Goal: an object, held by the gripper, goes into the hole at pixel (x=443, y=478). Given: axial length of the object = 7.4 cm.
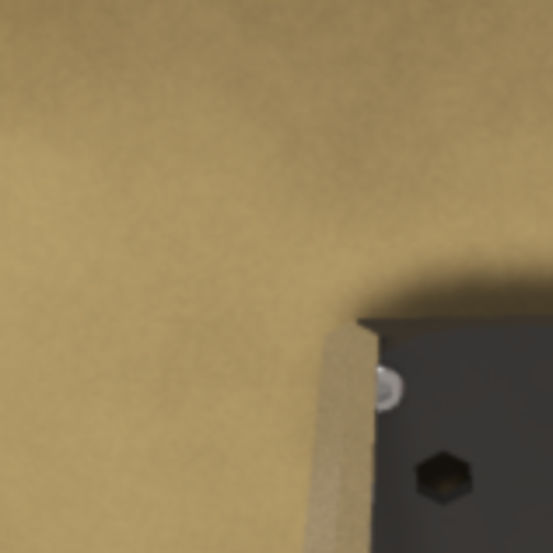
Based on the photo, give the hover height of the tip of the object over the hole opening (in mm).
10.9 mm

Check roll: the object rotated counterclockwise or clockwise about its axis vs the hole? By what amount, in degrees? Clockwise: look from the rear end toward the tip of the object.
clockwise, 2.1°

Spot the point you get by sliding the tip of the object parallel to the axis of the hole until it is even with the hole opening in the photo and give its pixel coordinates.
(352, 290)

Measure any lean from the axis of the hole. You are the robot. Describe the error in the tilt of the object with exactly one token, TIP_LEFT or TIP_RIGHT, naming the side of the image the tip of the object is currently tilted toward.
TIP_RIGHT

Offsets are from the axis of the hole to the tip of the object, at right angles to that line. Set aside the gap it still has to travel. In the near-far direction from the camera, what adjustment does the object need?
Move it farther from the camera.

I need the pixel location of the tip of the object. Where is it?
(351, 347)

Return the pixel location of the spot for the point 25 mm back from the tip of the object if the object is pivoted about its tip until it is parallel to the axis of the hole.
(349, 507)
